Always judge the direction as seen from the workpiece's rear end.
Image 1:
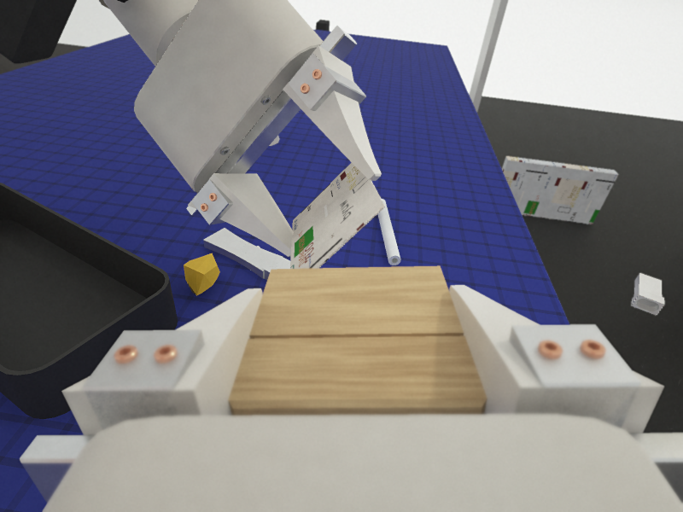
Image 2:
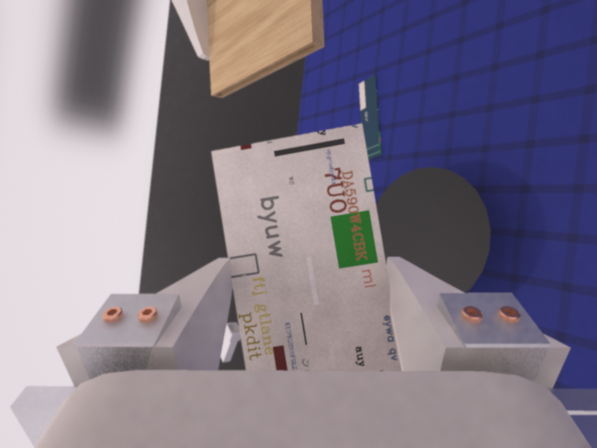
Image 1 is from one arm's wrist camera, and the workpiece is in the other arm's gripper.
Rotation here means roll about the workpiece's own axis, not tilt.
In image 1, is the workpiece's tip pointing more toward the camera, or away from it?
toward

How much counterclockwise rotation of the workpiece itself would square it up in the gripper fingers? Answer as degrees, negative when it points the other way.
-3

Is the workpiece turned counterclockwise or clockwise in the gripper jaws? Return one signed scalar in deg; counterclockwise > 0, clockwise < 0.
3
